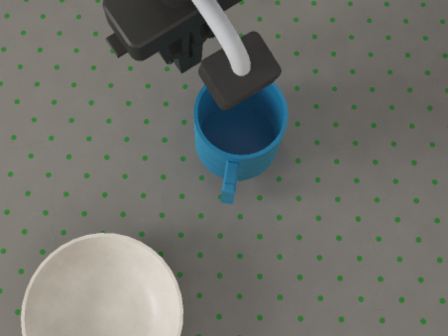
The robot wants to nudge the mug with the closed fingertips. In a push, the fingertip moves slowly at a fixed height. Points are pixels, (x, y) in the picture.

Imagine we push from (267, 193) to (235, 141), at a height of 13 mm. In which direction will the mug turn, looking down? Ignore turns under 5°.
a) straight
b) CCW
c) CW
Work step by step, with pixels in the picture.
In the picture, it goes mostly up.
The center of mass is at (237, 135). Projected to the push's height, it's at (236, 142).
The push's line passes through the center of mass.
Pushing up, through the center of mass, slides it with almost no turn.
Answer: a
